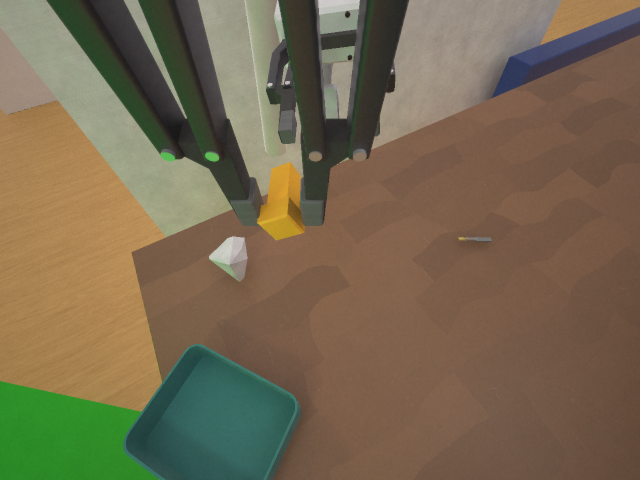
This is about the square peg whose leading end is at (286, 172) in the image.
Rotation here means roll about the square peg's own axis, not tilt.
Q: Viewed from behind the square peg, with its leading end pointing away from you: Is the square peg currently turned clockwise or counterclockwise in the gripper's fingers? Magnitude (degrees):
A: counterclockwise, 25°
